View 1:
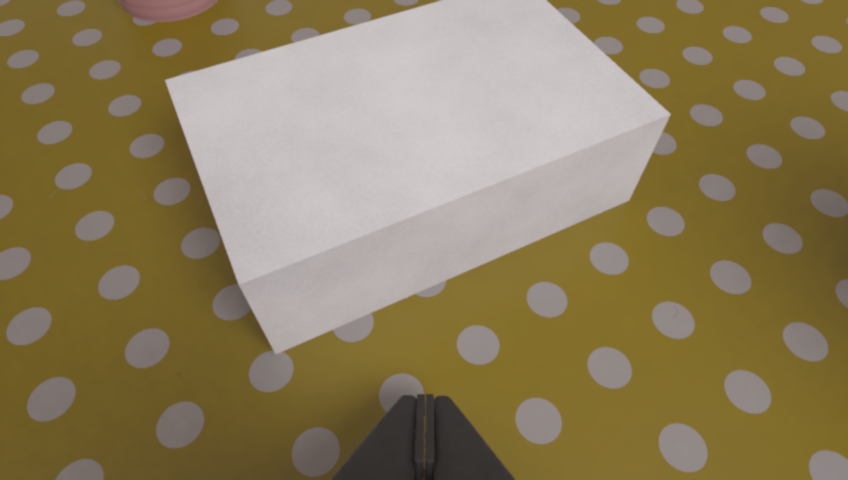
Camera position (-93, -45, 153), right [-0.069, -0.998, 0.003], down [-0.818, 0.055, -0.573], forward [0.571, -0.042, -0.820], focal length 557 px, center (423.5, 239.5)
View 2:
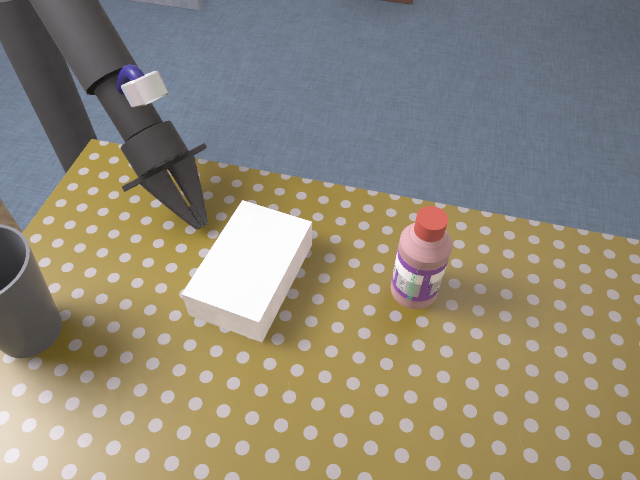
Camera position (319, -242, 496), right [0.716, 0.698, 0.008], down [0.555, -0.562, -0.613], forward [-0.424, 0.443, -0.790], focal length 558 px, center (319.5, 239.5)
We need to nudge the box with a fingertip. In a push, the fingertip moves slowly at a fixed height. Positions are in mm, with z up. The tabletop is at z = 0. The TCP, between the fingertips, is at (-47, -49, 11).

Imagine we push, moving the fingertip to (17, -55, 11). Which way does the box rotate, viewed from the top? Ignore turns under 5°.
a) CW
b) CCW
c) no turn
c
